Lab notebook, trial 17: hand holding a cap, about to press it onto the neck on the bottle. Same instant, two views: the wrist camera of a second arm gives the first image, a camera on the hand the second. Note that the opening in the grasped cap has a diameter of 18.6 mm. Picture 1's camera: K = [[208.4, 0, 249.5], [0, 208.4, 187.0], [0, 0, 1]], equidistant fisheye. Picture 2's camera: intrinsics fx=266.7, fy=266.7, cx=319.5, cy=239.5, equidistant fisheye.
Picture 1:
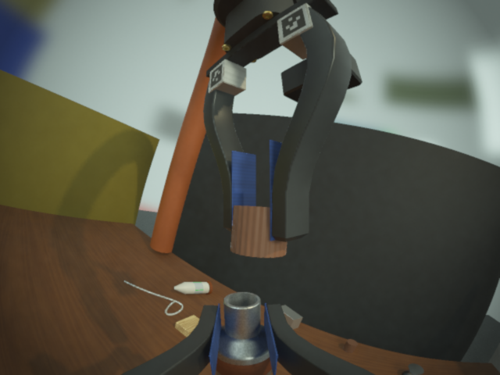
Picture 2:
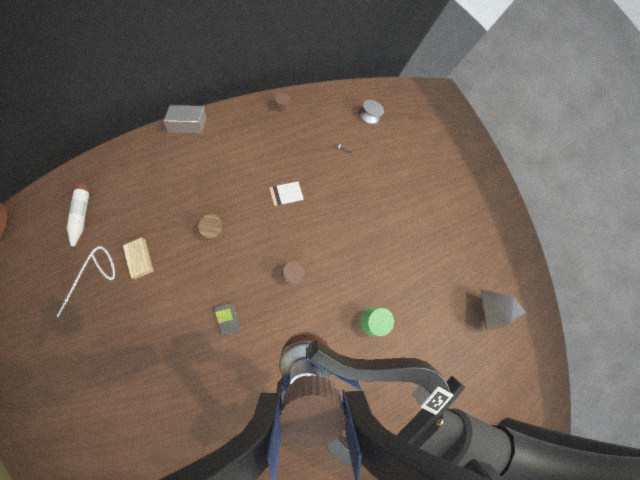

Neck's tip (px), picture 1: (242, 299)
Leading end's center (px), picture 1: (258, 251)
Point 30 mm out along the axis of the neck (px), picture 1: (241, 236)
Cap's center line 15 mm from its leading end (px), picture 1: (260, 218)
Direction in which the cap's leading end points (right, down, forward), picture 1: [-0.07, 0.99, -0.13]
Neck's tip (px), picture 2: (305, 387)
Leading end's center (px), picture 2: (312, 399)
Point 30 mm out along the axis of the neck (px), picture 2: (305, 422)
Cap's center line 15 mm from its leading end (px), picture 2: (312, 417)
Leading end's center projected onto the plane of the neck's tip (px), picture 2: (311, 375)
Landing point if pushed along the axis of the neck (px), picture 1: (258, 297)
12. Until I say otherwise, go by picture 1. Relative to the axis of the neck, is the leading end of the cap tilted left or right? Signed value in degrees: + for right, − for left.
-4
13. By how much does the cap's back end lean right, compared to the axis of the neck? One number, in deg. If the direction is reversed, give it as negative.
+4
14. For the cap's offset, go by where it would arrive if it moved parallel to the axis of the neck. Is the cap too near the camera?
No
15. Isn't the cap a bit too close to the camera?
No
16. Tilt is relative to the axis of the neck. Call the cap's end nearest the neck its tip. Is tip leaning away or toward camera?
toward
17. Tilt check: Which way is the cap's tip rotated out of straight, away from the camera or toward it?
The tip is rotated 4° toward the camera.
